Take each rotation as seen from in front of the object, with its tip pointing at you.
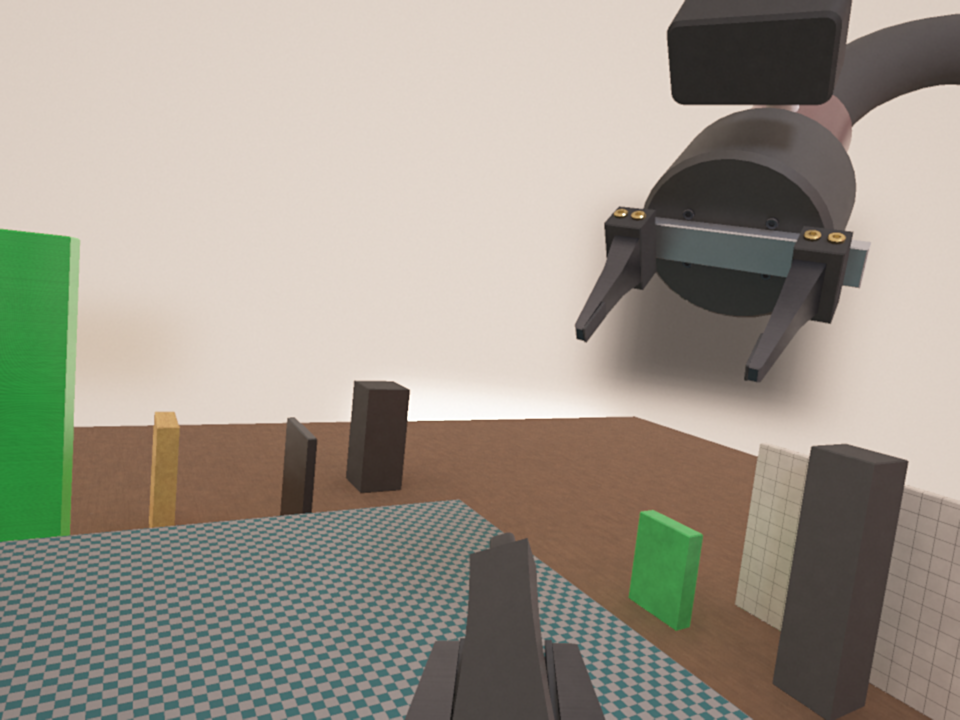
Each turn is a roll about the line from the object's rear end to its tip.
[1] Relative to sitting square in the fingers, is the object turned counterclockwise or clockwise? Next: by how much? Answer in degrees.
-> 17 degrees clockwise
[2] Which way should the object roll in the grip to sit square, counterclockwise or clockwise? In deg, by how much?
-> 17 degrees counterclockwise
